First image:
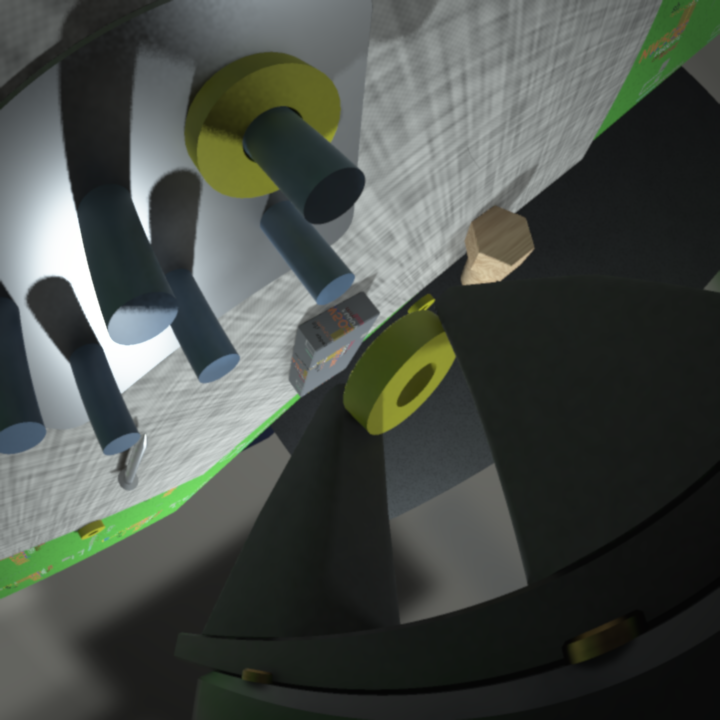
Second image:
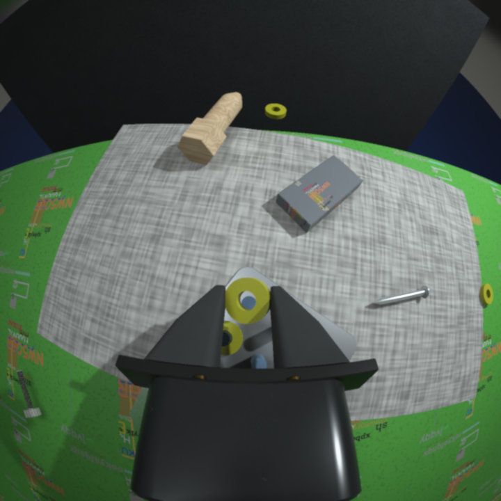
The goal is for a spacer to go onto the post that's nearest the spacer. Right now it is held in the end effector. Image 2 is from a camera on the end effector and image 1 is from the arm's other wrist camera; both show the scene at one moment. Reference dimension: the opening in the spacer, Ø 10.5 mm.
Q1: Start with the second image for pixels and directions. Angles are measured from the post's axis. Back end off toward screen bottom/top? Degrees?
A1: Toward screen bottom, 13°

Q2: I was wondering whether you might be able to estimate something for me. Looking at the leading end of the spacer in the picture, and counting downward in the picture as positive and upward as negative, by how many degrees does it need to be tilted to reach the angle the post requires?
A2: +13°

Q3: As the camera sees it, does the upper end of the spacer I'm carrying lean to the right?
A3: No

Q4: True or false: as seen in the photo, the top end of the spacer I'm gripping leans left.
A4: True

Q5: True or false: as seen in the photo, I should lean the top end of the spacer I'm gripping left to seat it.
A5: False
